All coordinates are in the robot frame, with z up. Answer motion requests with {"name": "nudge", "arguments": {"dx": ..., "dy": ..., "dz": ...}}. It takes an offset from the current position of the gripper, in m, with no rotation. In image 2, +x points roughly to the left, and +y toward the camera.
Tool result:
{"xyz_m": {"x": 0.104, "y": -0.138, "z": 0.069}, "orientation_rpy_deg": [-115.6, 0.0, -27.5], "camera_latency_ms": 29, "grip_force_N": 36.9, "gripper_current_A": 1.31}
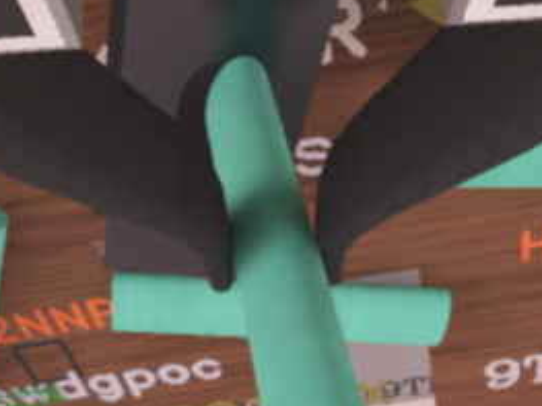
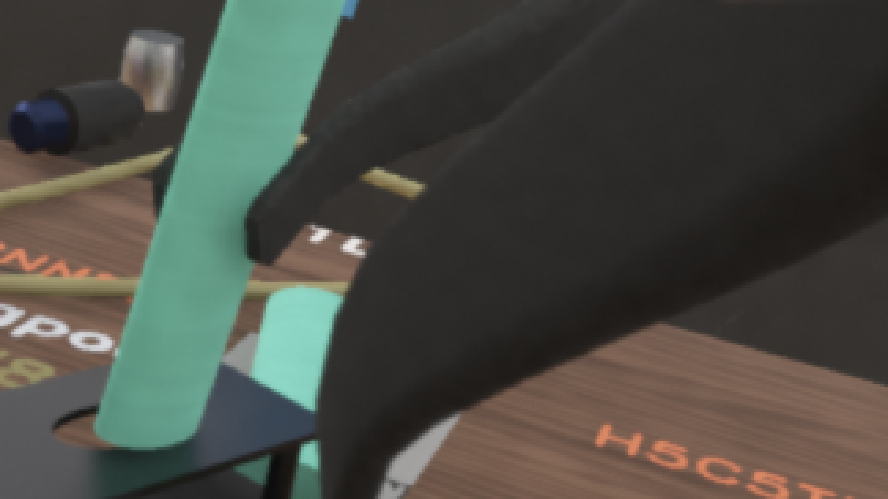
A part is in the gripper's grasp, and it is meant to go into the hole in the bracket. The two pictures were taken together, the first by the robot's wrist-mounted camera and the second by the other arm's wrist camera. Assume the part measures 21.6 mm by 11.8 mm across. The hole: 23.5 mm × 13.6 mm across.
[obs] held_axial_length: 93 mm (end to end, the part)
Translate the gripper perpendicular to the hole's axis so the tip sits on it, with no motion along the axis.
{"name": "nudge", "arguments": {"dx": 0.005, "dy": 0.000, "dz": 0.000}}
